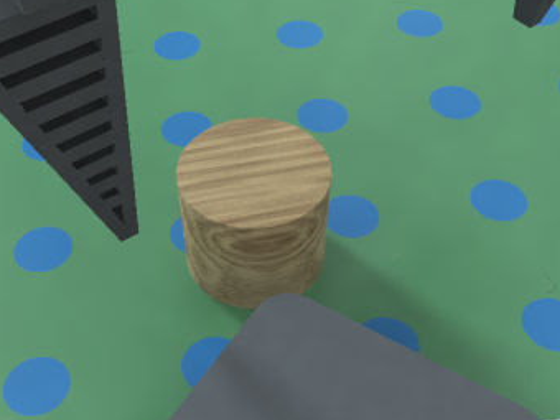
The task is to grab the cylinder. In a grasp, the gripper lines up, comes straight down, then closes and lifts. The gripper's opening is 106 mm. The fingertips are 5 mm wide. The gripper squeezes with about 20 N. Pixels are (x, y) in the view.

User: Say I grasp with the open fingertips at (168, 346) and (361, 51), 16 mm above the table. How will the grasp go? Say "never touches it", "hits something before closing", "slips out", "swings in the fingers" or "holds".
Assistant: holds
